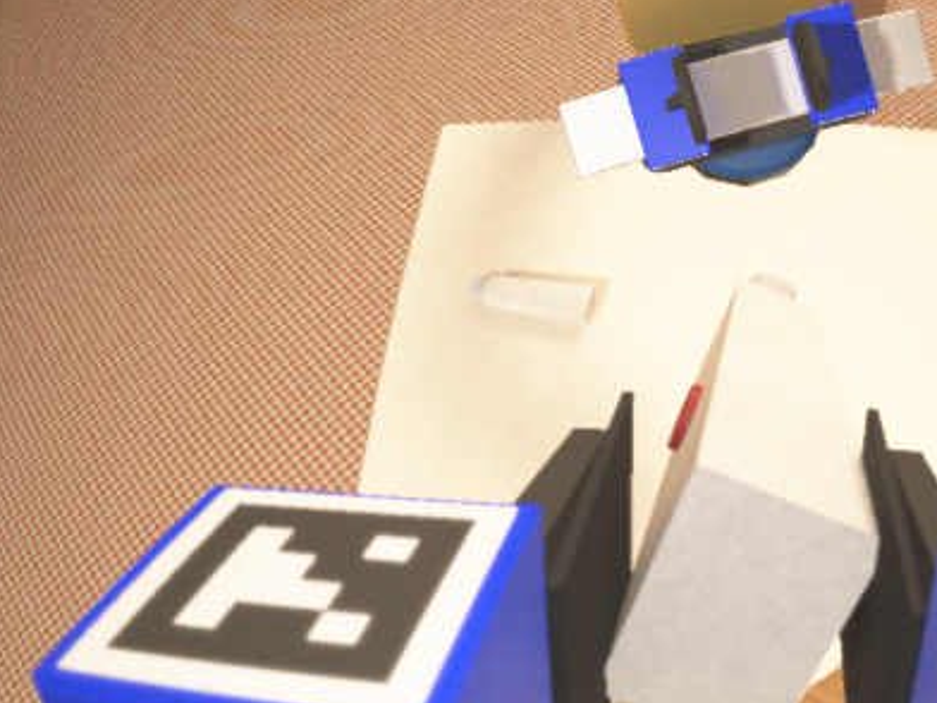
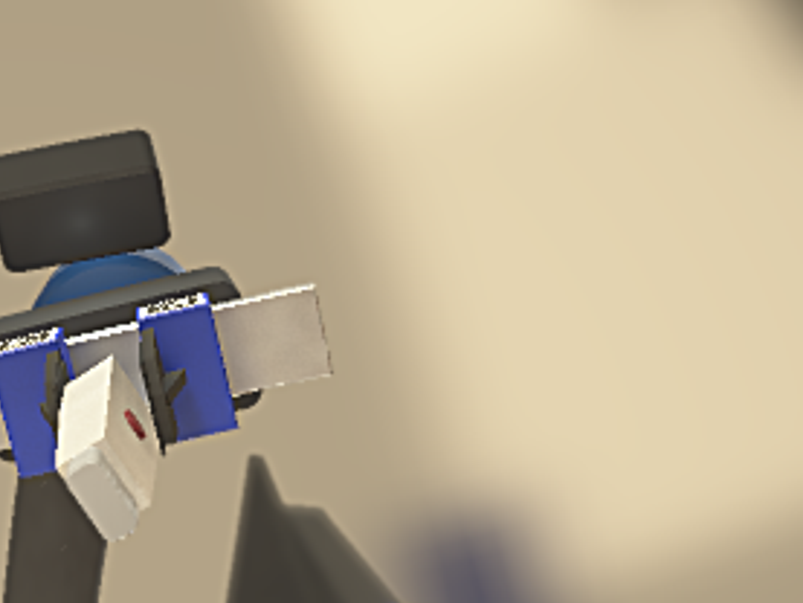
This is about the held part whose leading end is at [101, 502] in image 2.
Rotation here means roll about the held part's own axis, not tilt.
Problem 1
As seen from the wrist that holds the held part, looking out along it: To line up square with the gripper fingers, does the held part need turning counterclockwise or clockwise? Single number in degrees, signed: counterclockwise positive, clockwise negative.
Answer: 19.9
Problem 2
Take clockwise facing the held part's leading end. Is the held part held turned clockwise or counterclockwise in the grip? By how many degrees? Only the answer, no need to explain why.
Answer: 19.9° counterclockwise
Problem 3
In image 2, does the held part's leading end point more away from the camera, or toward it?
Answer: Toward
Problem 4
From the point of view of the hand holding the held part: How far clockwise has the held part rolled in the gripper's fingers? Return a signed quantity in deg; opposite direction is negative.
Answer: 19.9
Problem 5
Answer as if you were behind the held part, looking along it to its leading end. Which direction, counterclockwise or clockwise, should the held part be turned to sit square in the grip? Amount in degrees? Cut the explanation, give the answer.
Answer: 19.9° counterclockwise
